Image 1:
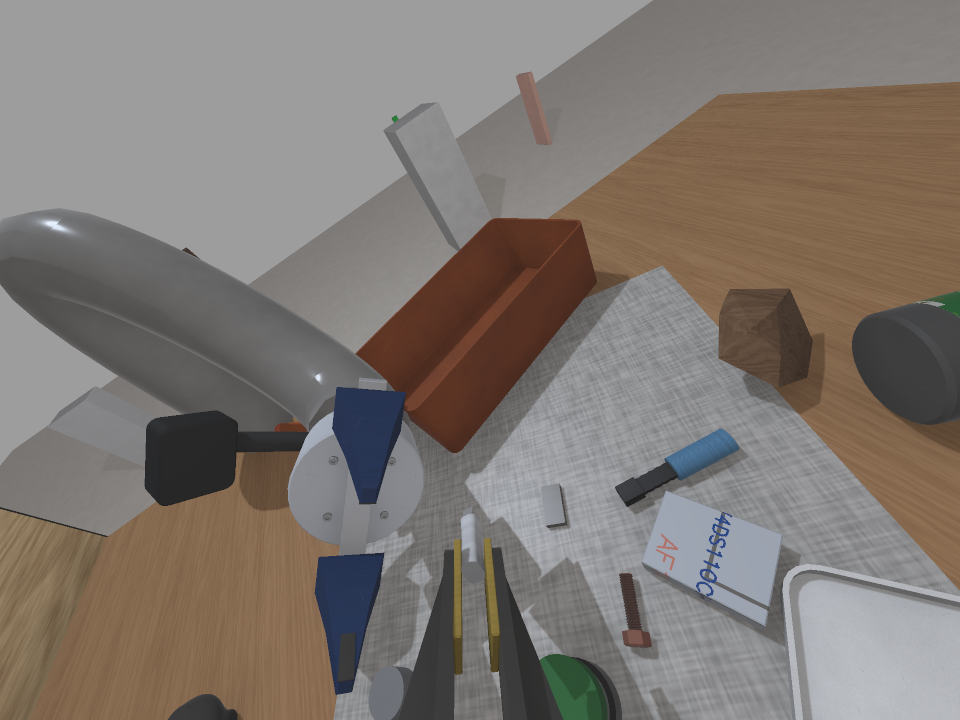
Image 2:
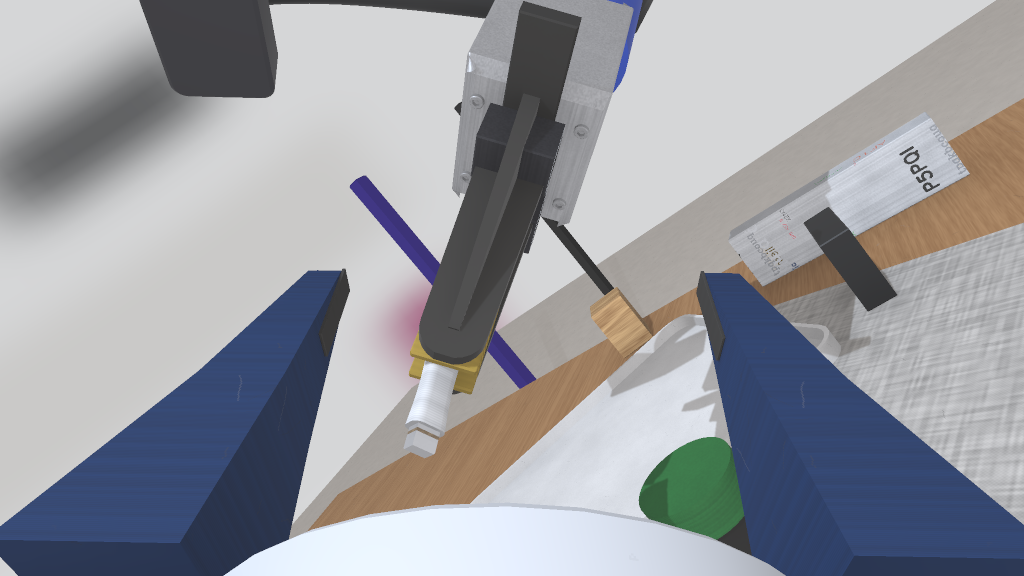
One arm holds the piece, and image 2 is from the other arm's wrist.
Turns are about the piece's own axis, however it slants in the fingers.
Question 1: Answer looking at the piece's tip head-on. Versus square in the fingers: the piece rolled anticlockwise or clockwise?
Clockwise
